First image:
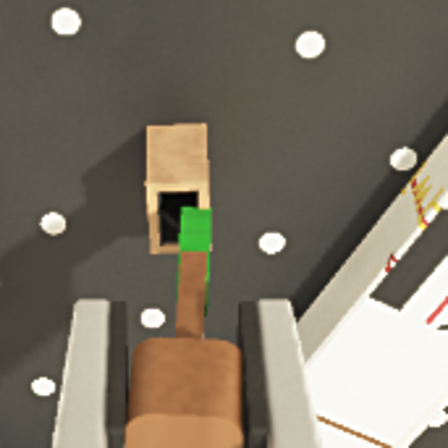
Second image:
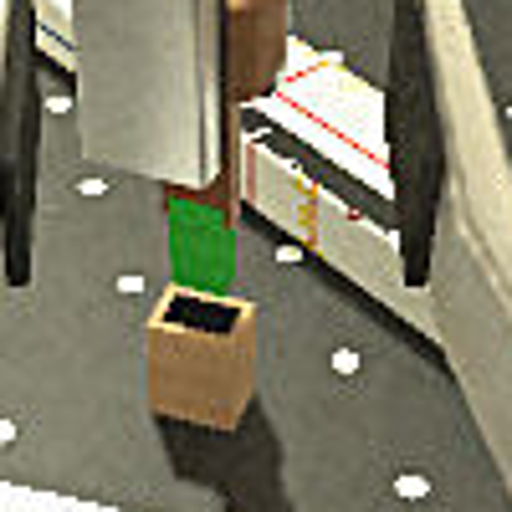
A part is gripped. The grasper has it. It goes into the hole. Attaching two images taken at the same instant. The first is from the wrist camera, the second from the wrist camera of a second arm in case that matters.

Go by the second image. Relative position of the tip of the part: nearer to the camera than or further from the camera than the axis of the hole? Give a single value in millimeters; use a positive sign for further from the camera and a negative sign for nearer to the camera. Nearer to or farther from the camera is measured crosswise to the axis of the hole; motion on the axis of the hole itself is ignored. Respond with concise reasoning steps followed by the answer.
The second image: tip at [203, 282], hole at [201, 314]
The first image: tip at [196, 228], hole at [179, 218]
Let g be the gap along the axis, d the offset away from the second image's camera, and s the offset to the right in the second image
s ≈ 0.3 mm
In the second image it looks 4.2 mm out along the axis: 0.75 g + 0.66 d = 4.2
In the first image it looks 2.4 mm across the axis (right is positive): 0.93 d + 0.38 s = 2.4
Solving: g = 3.4 mm, d = 2.5 mm
=> 2.5
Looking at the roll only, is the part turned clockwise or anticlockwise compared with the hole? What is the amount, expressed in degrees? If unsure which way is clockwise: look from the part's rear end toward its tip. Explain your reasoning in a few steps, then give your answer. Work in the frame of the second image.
Across its tip, its midline runs from [177, 274] to [230, 289]
Matched to the hole, that would run from [176, 276] to [230, 288]
So it's rolled about 4° clockwise
=> 4 deg clockwise
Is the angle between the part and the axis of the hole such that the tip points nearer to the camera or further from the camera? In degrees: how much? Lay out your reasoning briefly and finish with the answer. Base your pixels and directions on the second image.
If it were straight, the part would be seen about 50° from end-on
It's seen about 47° from end-on
Its rear end leans 50 - 47 = 3° nearer to the camera, so its tip points further from the camera
=> 3 deg further
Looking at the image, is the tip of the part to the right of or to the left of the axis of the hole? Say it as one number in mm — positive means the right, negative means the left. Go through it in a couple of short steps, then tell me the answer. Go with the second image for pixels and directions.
Tip at [203, 282], hole at [201, 314]
Gap along the axis ≈ 3.4 mm
Pushed straight in, it lands at [203, 302]
Its miss has a component of 2.5 px to the right
Scale that way ≈ 7.64 px/mm
Offset = 2.5 / 7.64 = 0.3 mm
=> 0.3
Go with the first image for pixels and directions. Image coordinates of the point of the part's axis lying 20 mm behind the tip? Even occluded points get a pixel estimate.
[191, 319]
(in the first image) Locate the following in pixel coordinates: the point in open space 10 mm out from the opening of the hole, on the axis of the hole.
[179, 260]
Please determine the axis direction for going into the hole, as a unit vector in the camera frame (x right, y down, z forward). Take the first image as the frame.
[0.02, -0.67, 0.74]
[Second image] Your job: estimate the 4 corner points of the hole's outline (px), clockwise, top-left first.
[177, 295], [238, 309], [225, 334], [163, 319]
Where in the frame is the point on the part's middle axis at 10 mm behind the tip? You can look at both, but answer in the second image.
[202, 223]
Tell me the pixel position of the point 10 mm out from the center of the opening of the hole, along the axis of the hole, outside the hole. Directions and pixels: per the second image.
[200, 254]
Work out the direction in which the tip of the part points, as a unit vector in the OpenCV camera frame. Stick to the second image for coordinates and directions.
[0.04, 0.80, 0.60]
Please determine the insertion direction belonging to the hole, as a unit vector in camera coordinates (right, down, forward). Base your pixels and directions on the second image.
[0.02, 0.82, 0.57]
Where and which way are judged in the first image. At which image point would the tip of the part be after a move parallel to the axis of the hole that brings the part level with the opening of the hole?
[195, 214]
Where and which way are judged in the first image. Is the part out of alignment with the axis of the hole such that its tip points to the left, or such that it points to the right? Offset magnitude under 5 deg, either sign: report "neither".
neither
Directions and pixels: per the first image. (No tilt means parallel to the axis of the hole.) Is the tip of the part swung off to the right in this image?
Yes.
